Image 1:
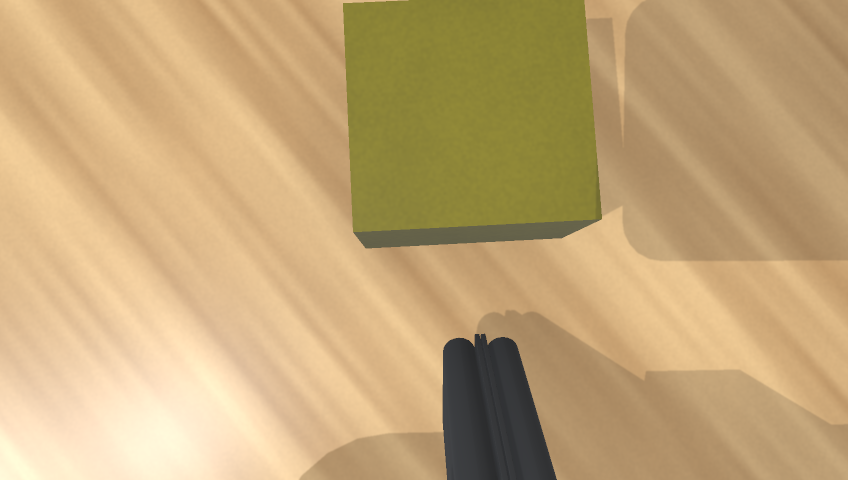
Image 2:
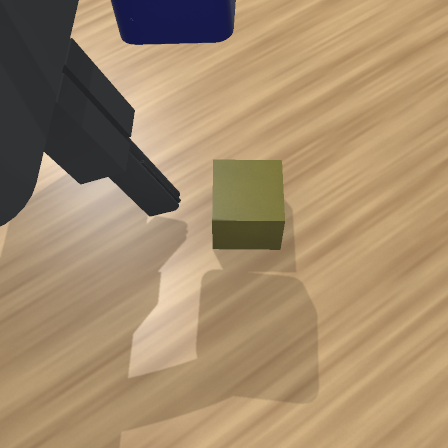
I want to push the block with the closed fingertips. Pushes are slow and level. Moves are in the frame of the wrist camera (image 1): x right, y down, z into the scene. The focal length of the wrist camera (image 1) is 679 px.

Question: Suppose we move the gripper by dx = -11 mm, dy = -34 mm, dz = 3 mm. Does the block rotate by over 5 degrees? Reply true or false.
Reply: true
